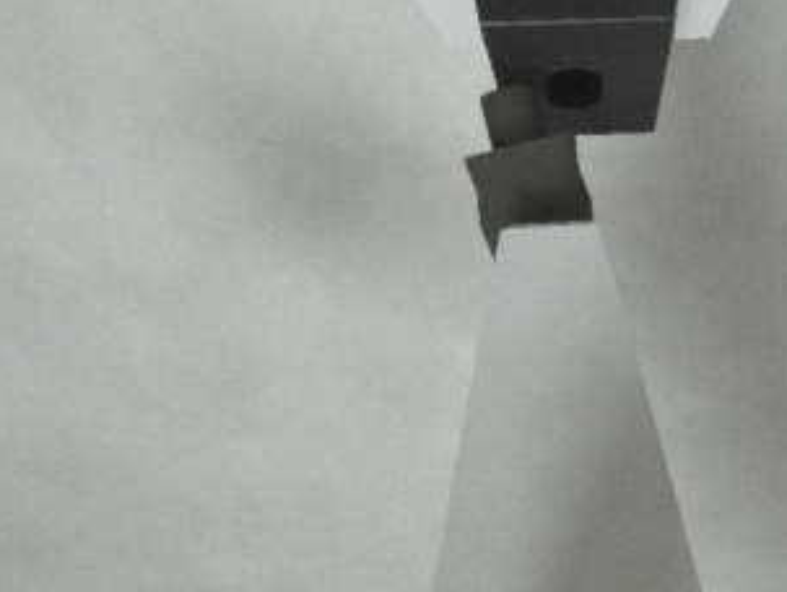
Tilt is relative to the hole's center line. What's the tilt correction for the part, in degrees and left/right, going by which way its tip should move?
12° right

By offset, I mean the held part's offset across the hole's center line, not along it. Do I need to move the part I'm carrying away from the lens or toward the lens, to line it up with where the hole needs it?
I need to move it away from the lens.

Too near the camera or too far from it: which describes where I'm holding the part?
Too near the camera.

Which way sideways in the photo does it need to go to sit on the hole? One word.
right

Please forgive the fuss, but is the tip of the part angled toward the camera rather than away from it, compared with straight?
Yes
